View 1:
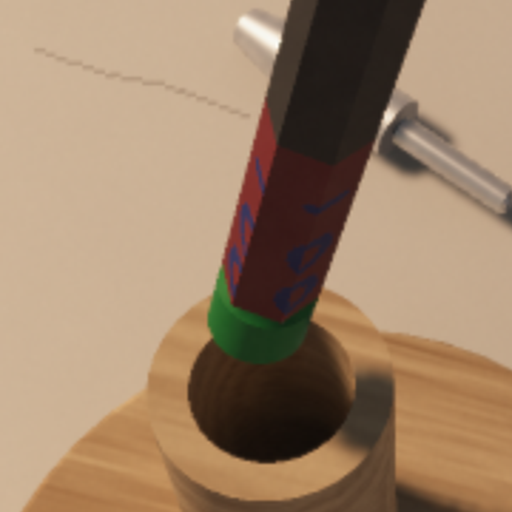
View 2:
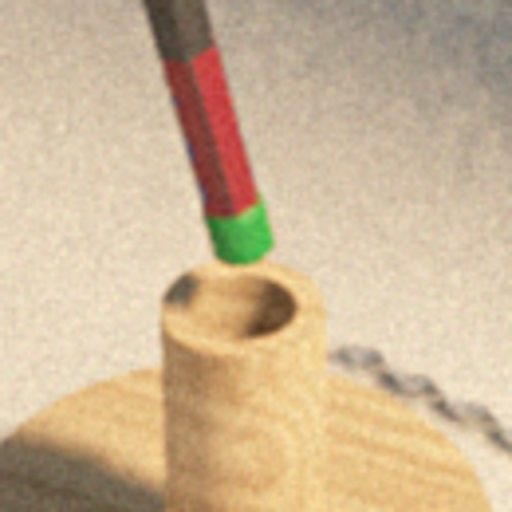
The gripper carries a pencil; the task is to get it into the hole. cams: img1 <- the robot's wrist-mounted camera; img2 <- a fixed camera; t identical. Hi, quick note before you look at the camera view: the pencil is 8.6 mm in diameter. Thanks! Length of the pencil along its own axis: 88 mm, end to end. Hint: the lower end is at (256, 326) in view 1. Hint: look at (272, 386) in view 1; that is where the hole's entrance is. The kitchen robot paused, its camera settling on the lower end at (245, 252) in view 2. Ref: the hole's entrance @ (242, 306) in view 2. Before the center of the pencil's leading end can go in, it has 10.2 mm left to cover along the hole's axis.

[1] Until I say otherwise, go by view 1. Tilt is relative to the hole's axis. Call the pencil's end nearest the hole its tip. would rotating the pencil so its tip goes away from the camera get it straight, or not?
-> yes
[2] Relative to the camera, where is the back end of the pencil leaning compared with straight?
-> Away from the camera
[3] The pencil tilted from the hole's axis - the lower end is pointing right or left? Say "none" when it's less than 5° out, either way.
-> left
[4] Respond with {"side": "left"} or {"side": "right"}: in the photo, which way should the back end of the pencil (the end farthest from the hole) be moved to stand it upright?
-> {"side": "left"}
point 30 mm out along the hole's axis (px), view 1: (248, 248)
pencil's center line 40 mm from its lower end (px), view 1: (335, 72)
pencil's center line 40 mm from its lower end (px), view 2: (174, 5)
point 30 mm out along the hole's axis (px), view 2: (239, 117)
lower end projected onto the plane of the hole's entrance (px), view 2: (246, 315)
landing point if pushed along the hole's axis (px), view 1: (264, 369)
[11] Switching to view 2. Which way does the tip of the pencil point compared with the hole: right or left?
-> Right
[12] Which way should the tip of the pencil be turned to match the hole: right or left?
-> Left
